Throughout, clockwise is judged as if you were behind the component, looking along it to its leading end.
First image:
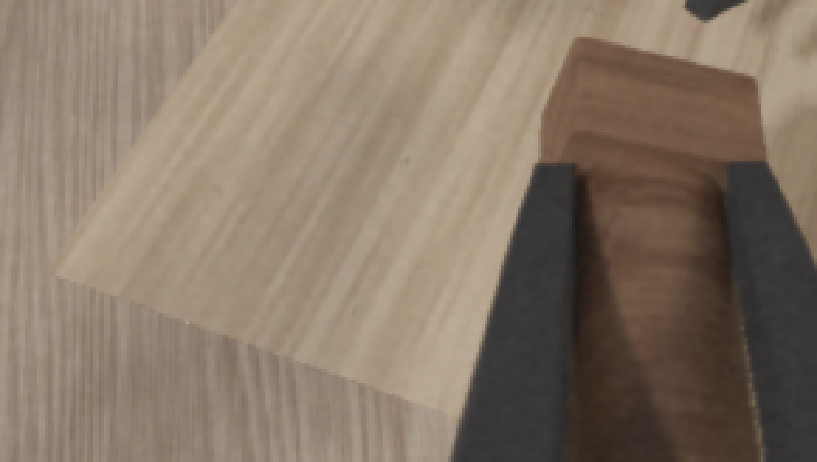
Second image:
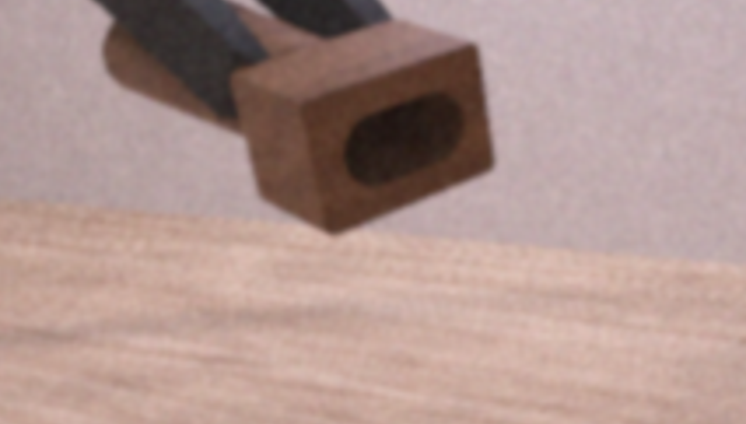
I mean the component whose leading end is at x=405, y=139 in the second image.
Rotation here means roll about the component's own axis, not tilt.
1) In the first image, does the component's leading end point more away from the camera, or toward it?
Away
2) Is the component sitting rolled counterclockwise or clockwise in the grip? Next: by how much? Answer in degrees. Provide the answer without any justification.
Clockwise, 19 degrees
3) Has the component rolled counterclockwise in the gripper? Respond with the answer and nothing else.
No
